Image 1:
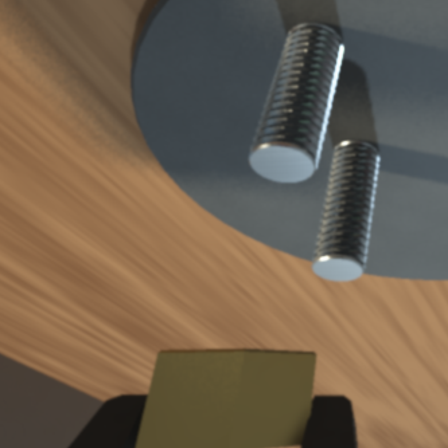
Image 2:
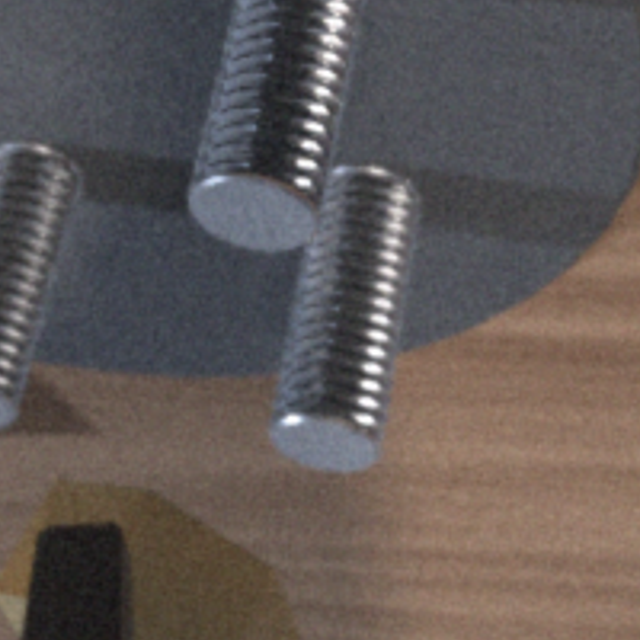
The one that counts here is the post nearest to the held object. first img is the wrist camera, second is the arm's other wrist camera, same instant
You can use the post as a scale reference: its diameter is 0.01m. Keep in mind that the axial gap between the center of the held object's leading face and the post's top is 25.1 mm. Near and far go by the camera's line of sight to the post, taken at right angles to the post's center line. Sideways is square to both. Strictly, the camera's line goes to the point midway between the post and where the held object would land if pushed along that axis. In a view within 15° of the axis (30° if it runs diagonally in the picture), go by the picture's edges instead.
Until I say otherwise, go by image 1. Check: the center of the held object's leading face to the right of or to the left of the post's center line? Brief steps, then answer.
Leading end at [237, 352], post at [282, 165]
Gap along the axis ≈ 25.1 mm
Pushed straight on, it lands at [287, 165]
Its miss has a component of 5.2 px right
Scale that way ≈ 7.13 px/mm
Offset = 5.2 / 7.13 = 0.7 mm
Answer: right
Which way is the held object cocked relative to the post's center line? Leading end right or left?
left
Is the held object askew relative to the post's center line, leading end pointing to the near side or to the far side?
near side
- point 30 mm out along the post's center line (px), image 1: [217, 402]
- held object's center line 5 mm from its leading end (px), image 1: [228, 405]
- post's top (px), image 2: [252, 216]
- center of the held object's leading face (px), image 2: [180, 553]
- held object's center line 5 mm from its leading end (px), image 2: [143, 622]
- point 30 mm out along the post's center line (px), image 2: [162, 622]
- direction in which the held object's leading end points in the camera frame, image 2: [0.48, -0.71, 0.51]
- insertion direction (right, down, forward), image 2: [0.23, -0.76, 0.60]
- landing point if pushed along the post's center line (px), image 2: [253, 222]
